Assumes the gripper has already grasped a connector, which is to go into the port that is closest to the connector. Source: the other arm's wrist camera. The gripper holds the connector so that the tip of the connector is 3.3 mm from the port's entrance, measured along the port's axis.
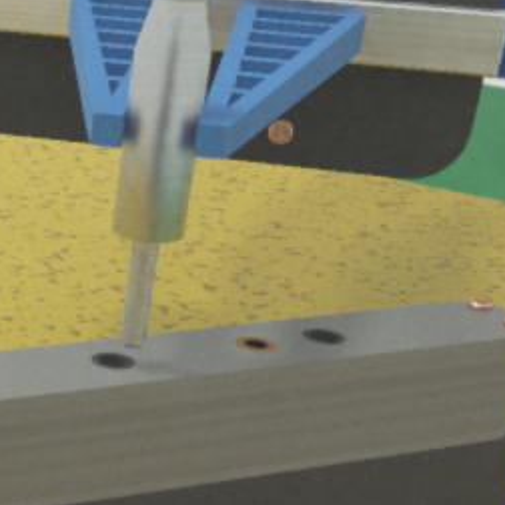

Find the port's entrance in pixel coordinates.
(113, 360)
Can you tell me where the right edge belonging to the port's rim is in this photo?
(128, 362)
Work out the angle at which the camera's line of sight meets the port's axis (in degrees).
68 degrees
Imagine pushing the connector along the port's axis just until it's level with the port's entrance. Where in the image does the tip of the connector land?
(129, 364)
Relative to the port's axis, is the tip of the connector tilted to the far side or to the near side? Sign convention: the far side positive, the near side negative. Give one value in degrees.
0
